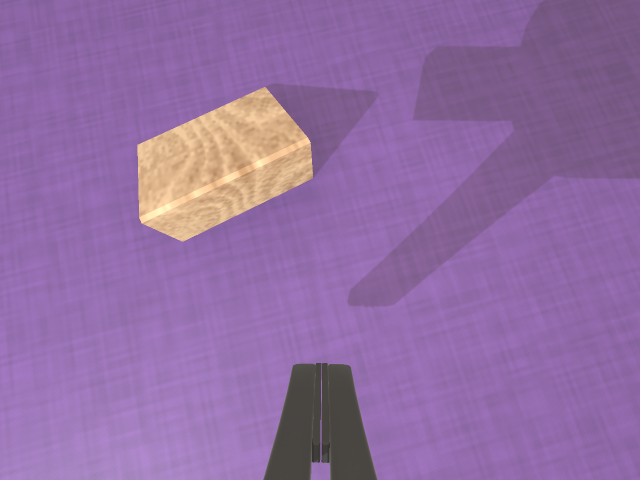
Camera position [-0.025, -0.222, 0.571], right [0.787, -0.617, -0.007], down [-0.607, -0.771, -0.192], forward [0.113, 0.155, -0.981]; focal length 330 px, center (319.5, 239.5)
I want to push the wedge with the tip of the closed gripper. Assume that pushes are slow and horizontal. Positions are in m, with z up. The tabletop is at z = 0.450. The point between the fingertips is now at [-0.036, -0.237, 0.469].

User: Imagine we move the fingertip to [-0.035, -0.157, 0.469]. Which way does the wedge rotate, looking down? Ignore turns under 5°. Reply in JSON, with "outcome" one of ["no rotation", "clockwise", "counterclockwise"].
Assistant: {"outcome": "clockwise"}
